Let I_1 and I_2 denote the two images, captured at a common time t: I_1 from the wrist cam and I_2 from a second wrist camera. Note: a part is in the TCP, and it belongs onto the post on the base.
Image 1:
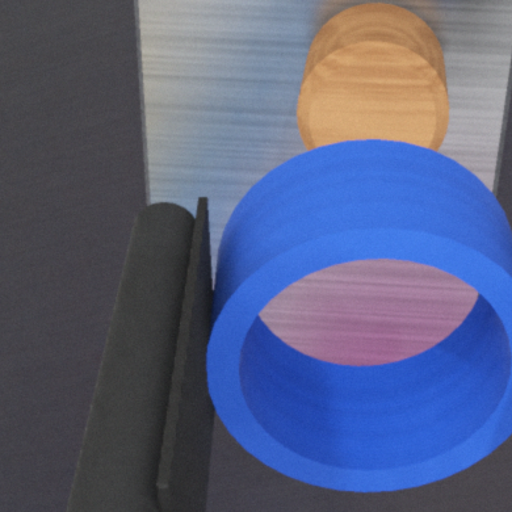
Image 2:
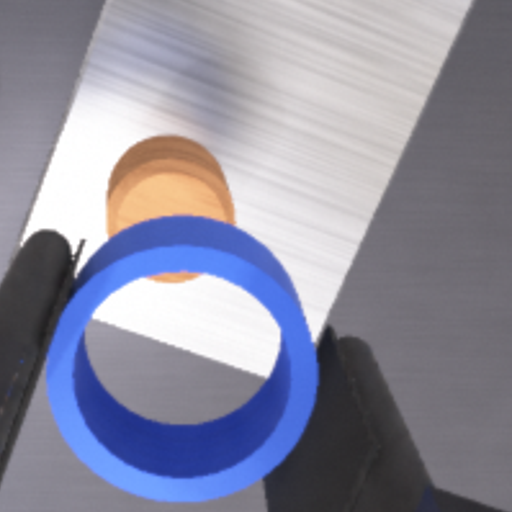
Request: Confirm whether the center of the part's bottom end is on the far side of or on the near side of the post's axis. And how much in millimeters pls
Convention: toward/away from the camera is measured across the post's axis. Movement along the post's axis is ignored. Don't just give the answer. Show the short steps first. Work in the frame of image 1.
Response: Image 1: leading end at (365, 272), post at (372, 121)
Image 2: leading end at (182, 333), post at (171, 225)
Let g be the gap along the axis, d the offset away from image 1's camera, and s the offset to the right in image 1
s ≈ 0.0 mm
In image 1 it looks 16.5 mm out along the axis: 0.38 g + 0.92 d = 16.5
In image 2 it looks 14.6 mm out along the axis: 0.3 g - 0.84 d - 0.45 s = 14.6
Solving: g = 45.9 mm, d = -1.0 mm
Final answer: near side, 1.0 mm
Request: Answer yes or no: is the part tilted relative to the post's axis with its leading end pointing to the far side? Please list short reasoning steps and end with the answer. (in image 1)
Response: Leading end at (365, 272)
10 mm back along its center line: (370, 326)
If it were straight, that would be at (362, 322)
The difference has a component of 4.3 px to the far side
At about 8.05 px/mm, that's 4.3 / 8.05 = 0.5 mm
Its rear end leans asin(0.5 / 10) = 3° that way, so its leading end points to the near side
Final answer: no
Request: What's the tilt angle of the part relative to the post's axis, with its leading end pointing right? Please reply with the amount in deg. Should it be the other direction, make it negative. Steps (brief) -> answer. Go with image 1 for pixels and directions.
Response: Leading end at (365, 272)
10 mm back along its center line: (370, 326)
If it were straight, that would be at (362, 322)
The difference has a component of 7.7 px right
At about 9.67 px/mm, that's 7.7 / 9.67 = 0.8 mm
Its rear end leans asin(0.8 / 10) = 5° that way, so its leading end points left
Final answer: -5
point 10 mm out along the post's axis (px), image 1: (370, 149)
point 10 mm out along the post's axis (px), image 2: (173, 244)
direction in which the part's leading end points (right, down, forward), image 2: [0.00, -0.25, 0.97]
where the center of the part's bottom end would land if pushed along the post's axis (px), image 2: (168, 232)
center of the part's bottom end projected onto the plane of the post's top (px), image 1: (373, 113)
